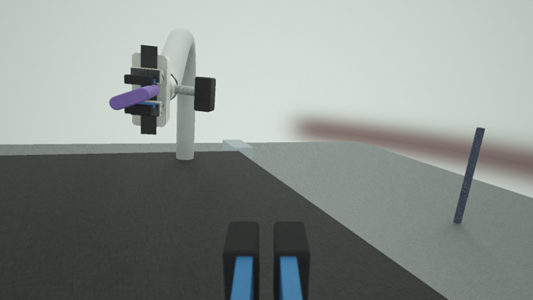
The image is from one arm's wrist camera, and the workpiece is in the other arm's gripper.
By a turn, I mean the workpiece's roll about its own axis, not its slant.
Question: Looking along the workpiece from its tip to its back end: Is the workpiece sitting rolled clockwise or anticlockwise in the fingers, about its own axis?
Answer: Anticlockwise
